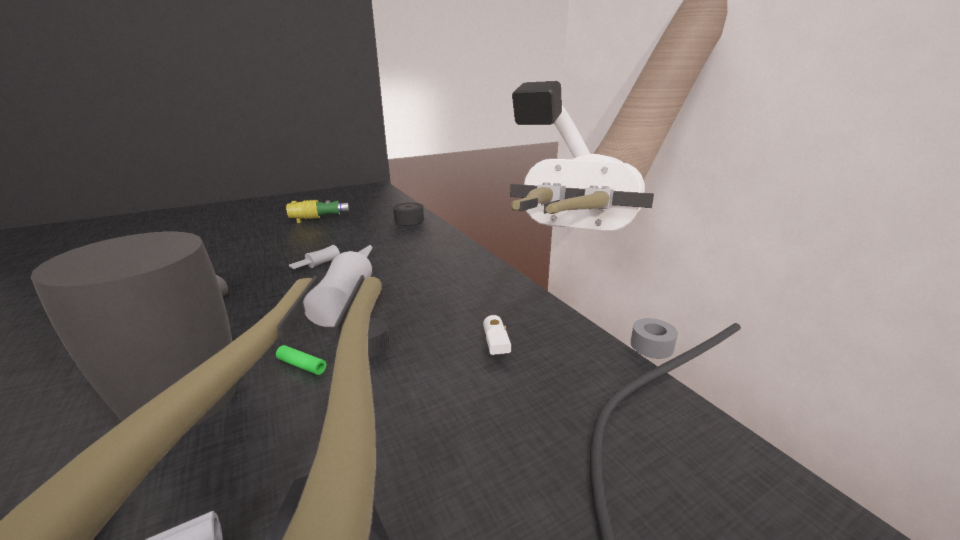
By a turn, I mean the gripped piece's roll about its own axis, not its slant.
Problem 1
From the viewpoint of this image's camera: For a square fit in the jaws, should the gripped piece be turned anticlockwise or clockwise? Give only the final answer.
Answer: clockwise

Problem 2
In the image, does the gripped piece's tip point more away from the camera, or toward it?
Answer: away

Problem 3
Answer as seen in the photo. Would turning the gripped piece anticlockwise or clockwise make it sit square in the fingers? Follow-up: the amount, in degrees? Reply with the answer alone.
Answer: 30° clockwise
